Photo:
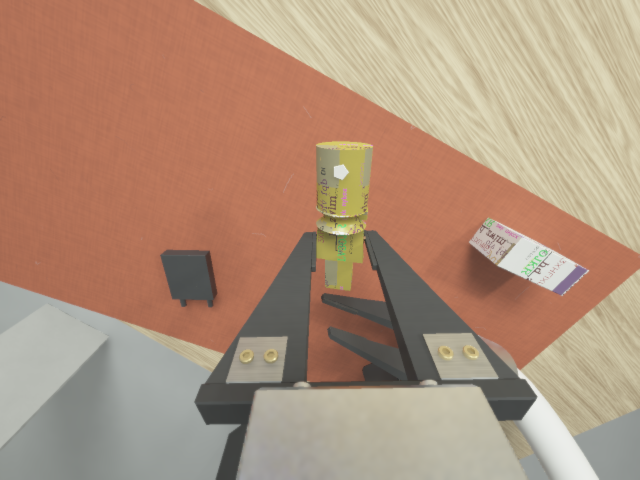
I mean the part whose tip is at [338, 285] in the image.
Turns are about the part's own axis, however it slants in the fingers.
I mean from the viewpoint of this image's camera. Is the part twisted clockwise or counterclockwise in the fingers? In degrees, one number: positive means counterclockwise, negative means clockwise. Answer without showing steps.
-12
